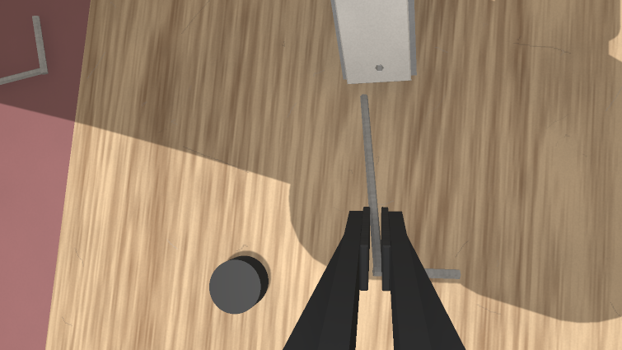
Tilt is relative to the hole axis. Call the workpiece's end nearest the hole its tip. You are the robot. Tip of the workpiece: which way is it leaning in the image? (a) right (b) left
b
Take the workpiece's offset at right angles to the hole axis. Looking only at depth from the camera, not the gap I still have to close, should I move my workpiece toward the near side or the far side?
Toward the near side.
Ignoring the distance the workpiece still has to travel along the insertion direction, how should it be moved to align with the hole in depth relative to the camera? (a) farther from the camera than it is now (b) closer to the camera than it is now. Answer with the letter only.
b
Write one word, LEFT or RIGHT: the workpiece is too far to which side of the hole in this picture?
LEFT
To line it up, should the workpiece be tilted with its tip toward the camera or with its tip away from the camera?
Tilt it 7° with its tip away from the camera.
